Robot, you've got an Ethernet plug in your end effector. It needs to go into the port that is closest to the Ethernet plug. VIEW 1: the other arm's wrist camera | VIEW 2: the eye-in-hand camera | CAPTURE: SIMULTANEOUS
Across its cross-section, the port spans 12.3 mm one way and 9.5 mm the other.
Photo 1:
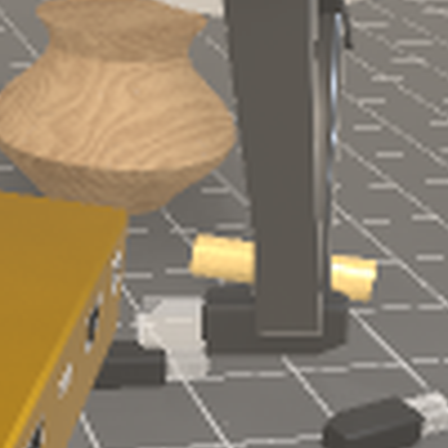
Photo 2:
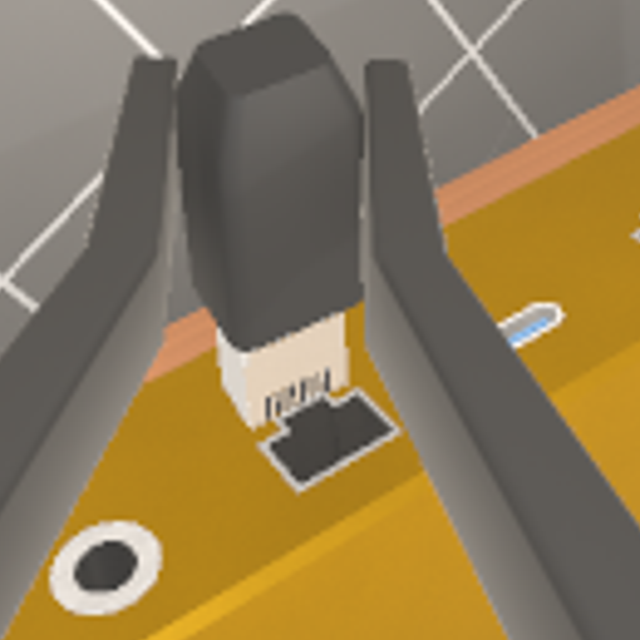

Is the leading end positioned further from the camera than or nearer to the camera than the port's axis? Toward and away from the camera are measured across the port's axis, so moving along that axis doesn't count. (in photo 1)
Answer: further
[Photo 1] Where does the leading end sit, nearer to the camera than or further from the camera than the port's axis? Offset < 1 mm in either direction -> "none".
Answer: further
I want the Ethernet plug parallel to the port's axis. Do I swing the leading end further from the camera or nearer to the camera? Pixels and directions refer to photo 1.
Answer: nearer
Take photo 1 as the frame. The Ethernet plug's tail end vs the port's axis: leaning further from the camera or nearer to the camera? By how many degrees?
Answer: nearer, 5°
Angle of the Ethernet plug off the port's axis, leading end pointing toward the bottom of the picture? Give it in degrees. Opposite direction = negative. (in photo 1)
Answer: 10
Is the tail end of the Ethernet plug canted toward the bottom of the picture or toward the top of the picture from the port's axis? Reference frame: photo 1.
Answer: up
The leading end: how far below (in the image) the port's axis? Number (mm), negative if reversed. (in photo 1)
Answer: -2.1
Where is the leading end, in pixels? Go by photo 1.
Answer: (141, 320)
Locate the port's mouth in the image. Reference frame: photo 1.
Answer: (93, 322)
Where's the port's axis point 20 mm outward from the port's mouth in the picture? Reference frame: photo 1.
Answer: (179, 336)
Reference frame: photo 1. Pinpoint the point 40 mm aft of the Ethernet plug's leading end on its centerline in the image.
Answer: (320, 319)
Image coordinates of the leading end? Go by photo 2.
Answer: (284, 384)
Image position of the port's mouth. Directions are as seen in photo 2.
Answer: (329, 438)
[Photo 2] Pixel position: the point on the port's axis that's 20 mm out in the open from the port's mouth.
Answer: (305, 296)
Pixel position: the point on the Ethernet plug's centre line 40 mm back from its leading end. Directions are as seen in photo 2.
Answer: (266, 102)
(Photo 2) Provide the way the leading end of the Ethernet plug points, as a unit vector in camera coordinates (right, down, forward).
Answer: [0.04, 0.81, 0.59]
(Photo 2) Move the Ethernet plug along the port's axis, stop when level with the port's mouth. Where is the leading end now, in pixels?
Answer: (298, 457)
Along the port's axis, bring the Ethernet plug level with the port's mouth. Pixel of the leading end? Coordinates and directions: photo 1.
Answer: (96, 313)
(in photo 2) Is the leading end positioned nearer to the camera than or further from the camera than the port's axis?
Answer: nearer
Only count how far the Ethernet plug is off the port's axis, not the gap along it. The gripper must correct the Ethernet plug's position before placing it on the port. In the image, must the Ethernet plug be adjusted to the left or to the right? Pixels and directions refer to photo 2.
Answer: To the right
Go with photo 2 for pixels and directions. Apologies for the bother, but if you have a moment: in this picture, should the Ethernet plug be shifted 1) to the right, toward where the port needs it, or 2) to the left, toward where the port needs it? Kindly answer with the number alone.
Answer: 1
